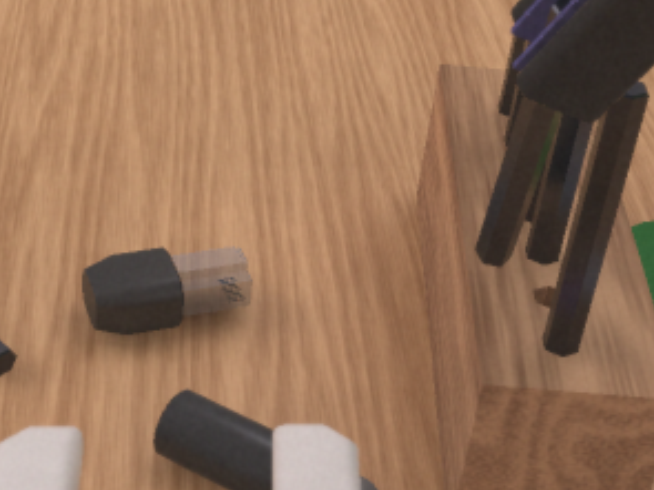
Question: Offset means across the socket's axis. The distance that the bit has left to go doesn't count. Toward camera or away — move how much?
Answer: 3 mm away from the camera.
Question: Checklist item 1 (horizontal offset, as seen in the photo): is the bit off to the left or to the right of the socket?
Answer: Left
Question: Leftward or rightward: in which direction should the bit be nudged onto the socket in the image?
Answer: Rightward
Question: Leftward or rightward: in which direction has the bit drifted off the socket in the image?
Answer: Leftward
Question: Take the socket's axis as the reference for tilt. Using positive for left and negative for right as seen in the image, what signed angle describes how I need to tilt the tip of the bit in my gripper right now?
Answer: -4°
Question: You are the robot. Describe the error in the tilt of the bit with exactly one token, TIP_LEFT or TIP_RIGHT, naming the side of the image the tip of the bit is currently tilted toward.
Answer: TIP_LEFT
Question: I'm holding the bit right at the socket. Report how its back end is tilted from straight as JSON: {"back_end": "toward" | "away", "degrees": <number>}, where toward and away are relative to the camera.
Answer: {"back_end": "toward", "degrees": 16}
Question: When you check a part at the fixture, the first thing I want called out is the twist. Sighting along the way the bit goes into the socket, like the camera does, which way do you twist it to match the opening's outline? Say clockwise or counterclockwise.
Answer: clockwise
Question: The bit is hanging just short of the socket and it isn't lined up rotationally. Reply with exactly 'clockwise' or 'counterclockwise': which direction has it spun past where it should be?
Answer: counterclockwise
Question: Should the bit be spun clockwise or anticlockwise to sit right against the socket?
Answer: clockwise
